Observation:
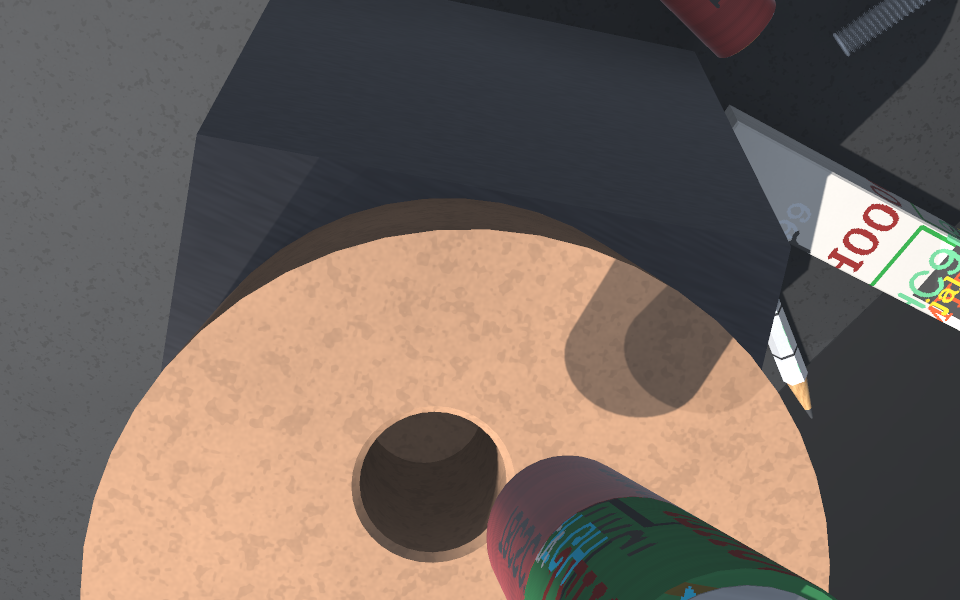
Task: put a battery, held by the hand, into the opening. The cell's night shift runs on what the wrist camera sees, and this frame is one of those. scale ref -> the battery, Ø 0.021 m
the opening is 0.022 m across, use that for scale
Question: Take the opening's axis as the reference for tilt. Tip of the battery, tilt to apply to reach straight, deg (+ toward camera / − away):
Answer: 11°

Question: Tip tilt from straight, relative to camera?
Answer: 11° away from the camera.

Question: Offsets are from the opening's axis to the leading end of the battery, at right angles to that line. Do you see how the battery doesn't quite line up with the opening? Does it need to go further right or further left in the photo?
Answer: It needs to go further left.
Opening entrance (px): x=433, y=485
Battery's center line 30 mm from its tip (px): x=616, y=589
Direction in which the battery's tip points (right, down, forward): [-0.09, 0.04, 1.00]
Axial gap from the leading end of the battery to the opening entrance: 22.0 mm
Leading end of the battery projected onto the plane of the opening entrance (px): x=543, y=479
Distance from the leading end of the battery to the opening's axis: 16.4 mm
